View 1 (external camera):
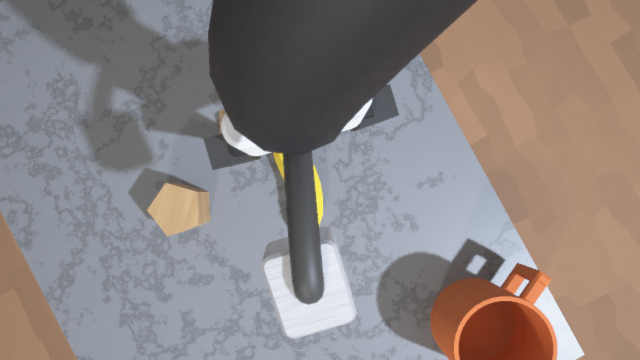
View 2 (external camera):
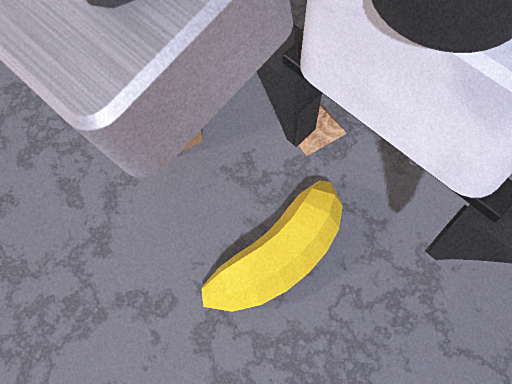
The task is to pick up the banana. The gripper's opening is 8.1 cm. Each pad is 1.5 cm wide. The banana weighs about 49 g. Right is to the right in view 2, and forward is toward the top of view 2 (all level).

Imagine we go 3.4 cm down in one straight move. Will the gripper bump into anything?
No.
